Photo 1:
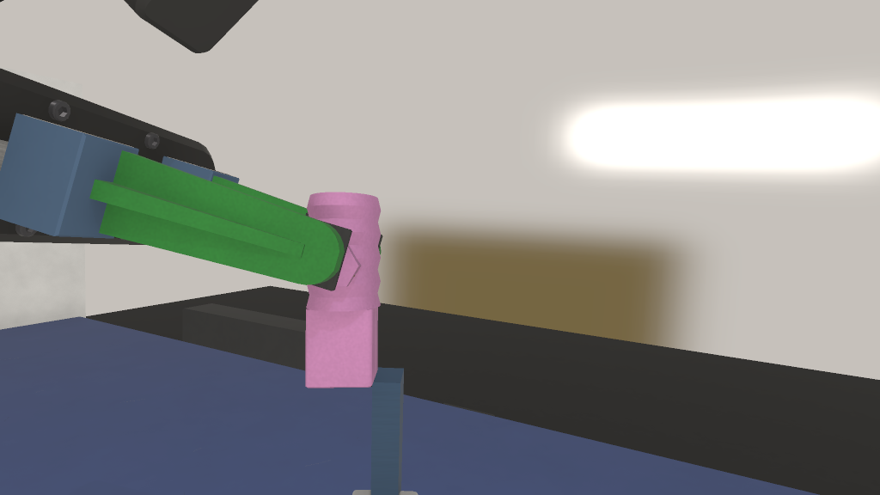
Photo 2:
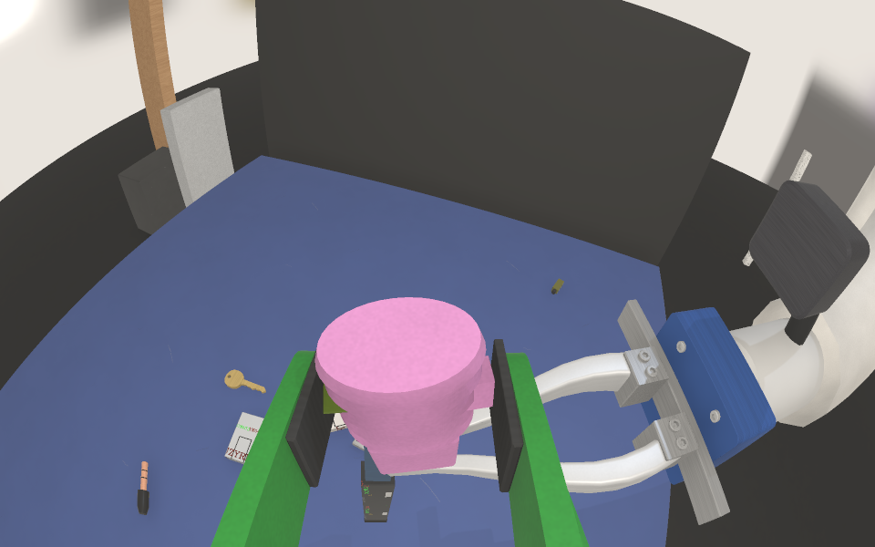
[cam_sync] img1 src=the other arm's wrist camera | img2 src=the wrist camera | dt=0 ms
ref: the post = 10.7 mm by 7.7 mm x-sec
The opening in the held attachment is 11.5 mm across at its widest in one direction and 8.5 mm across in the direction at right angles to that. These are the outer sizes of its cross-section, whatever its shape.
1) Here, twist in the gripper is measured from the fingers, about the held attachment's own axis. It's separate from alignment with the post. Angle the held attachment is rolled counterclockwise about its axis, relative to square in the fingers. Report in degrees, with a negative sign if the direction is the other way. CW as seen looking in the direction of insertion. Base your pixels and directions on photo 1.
+8

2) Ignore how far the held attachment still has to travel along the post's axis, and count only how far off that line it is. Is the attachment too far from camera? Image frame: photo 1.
No

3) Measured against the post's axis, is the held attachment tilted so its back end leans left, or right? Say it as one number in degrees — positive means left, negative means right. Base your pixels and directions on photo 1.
0

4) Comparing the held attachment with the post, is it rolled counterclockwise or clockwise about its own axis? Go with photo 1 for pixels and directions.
Counterclockwise

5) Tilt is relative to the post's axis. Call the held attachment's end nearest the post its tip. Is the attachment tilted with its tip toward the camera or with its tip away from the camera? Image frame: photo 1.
It's tilted 9° with its tip toward the camera.

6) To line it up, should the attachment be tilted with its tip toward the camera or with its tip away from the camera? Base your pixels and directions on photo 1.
Tilt it 9° with its tip away from the camera.

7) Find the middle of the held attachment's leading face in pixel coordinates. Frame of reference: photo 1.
(343, 378)

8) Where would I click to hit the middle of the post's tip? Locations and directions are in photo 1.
(388, 375)

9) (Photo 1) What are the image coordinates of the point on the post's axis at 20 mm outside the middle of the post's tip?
(389, 306)

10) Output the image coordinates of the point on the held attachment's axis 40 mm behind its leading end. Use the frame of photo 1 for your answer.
(344, 228)

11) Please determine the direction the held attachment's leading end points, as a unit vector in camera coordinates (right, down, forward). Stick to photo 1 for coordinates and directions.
[0.00, 1.00, -0.01]

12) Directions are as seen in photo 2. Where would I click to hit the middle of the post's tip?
(382, 407)

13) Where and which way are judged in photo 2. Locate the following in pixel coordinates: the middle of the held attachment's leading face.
(414, 441)

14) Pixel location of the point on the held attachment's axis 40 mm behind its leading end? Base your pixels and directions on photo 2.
(402, 367)

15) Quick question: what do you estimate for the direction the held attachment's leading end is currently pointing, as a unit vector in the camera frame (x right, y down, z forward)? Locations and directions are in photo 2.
[0.00, 0.69, 0.72]

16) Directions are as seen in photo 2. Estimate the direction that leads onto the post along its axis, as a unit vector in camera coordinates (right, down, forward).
[-0.15, 0.71, 0.68]

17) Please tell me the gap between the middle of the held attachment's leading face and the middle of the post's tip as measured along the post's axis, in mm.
1.9 mm

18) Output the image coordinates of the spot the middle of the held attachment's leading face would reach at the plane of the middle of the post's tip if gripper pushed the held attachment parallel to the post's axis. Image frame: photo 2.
(413, 444)

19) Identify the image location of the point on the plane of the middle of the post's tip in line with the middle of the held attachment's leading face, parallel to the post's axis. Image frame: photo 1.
(343, 385)

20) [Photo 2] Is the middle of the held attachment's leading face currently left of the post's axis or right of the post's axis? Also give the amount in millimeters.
Right, 10.0 mm
